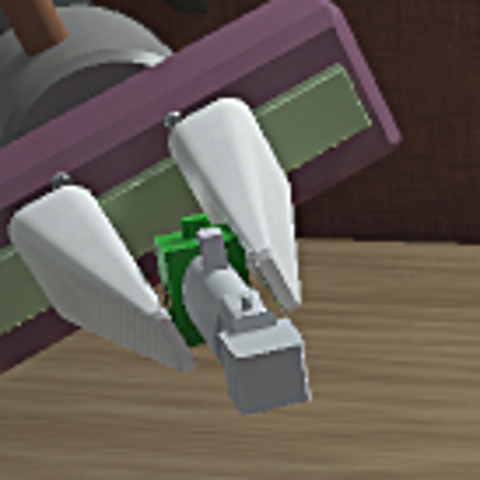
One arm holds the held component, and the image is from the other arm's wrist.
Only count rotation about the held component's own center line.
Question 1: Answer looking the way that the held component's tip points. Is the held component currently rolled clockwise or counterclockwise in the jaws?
counterclockwise

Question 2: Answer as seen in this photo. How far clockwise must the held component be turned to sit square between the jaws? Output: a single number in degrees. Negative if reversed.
-19
